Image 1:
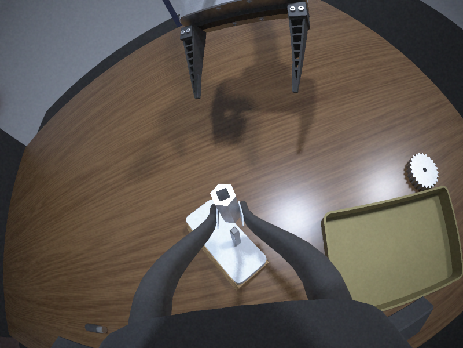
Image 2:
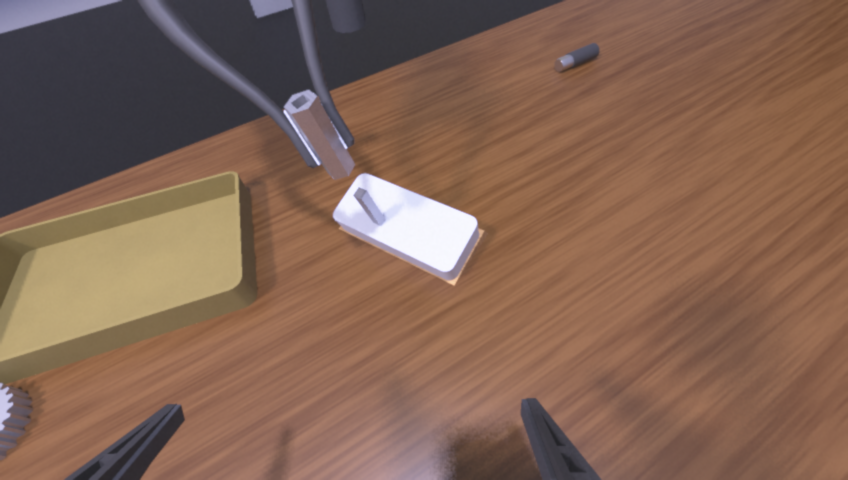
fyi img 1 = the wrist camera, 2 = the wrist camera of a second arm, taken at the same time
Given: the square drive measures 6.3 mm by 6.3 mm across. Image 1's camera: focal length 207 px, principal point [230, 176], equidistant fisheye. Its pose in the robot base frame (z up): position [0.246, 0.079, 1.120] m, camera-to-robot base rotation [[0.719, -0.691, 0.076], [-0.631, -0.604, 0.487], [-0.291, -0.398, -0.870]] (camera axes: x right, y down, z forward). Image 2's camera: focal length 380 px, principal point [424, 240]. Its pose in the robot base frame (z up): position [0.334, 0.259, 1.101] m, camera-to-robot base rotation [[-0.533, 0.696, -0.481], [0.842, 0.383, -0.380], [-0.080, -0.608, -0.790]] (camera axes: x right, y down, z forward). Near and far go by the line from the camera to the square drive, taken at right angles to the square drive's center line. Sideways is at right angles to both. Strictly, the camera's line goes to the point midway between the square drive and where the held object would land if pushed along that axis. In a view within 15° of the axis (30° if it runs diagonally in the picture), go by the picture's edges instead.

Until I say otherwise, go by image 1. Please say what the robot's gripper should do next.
Swing the held hex adapter's tail end 3° right and 7° away from the camera, pivoting on its leading end. Roll it 18° counterclockwise, as seen from its tail end. Move the held hex adapter 3.2 mm toward the camera. Then push it straight on.
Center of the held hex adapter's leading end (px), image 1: [231, 214]
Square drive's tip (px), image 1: [234, 230]
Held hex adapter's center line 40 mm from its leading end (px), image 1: [223, 195]
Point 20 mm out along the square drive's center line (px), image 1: [232, 222]
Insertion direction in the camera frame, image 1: [0.09, 0.56, 0.82]
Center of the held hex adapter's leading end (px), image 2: [341, 169]
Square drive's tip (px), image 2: [359, 192]
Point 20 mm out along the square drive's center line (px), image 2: [345, 172]
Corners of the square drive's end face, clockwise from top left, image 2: [358, 187], [365, 190], [360, 197], [353, 194]
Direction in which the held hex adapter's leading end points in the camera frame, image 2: [0.24, 0.52, 0.82]
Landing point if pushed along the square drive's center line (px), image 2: [361, 196]
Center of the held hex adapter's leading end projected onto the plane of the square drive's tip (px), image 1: [234, 227]
